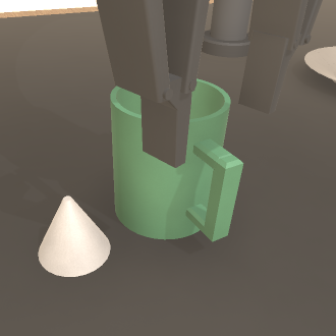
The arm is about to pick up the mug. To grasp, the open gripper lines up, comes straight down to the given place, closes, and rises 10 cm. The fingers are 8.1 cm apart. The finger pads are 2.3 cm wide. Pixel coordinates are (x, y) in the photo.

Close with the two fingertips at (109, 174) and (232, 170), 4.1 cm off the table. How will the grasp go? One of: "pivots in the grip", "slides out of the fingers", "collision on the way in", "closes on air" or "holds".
holds
